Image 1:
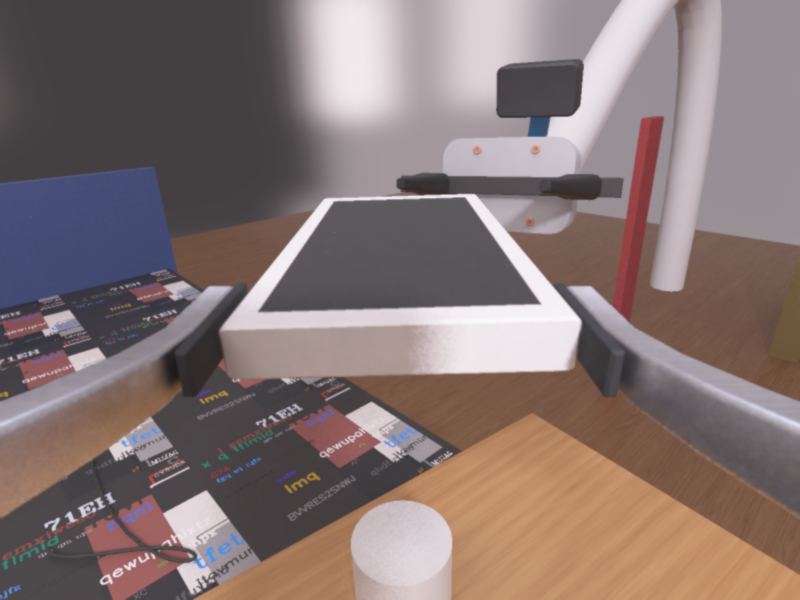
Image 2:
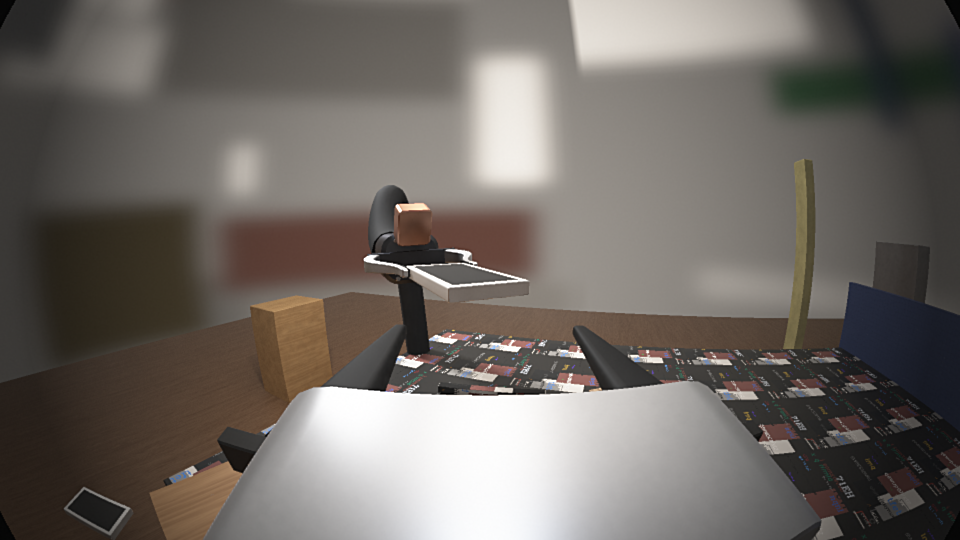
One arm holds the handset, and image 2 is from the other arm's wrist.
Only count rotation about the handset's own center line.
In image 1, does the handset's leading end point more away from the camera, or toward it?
away

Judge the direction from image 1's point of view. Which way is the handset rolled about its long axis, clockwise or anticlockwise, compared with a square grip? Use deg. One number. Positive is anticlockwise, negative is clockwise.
+2

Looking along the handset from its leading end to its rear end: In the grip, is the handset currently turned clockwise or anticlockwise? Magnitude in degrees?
clockwise, 2°

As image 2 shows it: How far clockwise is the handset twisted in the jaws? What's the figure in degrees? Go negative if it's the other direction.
+2

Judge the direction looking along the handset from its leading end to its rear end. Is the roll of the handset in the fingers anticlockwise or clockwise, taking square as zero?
clockwise
